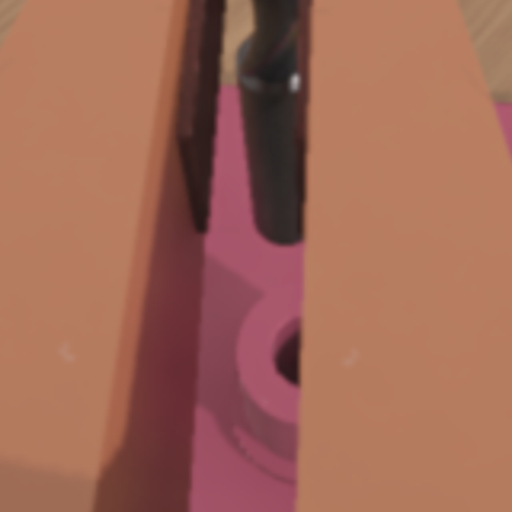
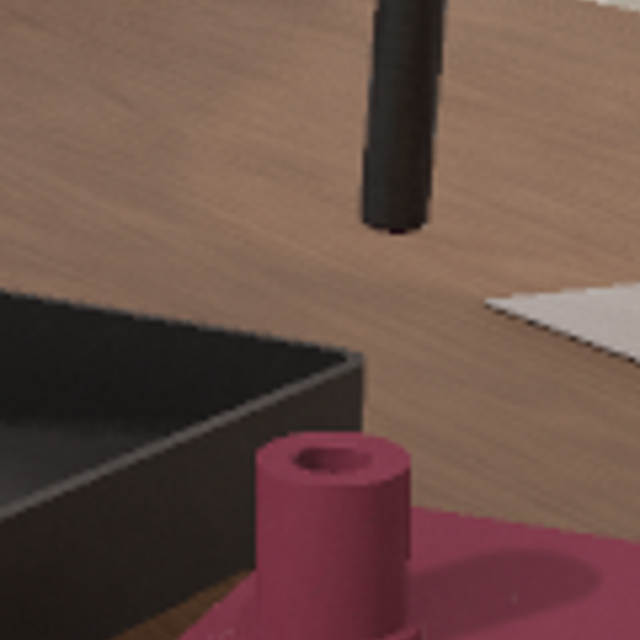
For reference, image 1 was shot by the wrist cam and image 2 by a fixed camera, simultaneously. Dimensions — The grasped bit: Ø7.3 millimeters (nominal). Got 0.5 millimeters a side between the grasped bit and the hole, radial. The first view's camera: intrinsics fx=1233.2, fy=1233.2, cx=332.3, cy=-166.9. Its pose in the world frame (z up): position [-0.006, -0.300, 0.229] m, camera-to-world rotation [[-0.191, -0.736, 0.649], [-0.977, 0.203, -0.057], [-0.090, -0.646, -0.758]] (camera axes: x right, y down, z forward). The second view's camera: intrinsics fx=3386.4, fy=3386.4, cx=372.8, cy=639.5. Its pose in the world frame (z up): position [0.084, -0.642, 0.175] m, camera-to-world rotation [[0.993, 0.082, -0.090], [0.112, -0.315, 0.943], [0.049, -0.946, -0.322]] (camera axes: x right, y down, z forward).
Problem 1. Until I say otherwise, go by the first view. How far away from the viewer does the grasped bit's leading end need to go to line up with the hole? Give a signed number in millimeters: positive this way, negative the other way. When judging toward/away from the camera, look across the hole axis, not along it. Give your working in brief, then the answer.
The first view: leading end at [286, 217], hole at [306, 350]
The second view: leading end at [393, 225], hole at [333, 458]
Let g be the gap along the axis, d the offset away from the first view's camera, and s the offset to the right in the first view
s ≈ -1.6 mm
In the first view it looks 13.3 mm out along the axis: 0.3 g + 0.95 d + 0.02 s = 13.3
In the second view it looks 24.4 mm out along the axis: 0.93 g - 0.09 d - 0.34 s = 24.4
Solving: g = 26.2 mm, d = 5.8 mm
Final answer: -5.8
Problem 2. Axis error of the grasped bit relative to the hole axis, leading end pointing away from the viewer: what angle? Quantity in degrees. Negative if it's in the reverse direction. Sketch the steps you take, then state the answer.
Leading end at [286, 217]
30 mm back along its center line: [275, 63]
If it were straight, that would be at [279, 81]
The difference has a component of 18.5 px away from the viewer
At about 9.89 px/mm, that's 18.5 / 9.89 = 1.9 mm
Its rear end leans asin(1.9 / 30) = 4° that way, so its leading end points toward the viewer
Final answer: -4
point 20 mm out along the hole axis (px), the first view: [304, 290]
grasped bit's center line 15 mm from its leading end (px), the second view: [404, 85]
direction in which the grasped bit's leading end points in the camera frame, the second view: [-0.08, 0.91, 0.41]
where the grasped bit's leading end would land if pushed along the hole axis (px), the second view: [389, 458]
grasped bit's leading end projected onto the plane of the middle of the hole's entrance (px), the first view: [291, 302]
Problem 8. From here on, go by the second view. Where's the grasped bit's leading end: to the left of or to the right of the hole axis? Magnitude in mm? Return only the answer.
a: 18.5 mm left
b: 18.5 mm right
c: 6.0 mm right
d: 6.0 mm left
c
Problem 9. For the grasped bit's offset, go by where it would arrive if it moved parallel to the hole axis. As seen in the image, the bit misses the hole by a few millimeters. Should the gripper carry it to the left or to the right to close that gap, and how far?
To the left, 6.0 mm
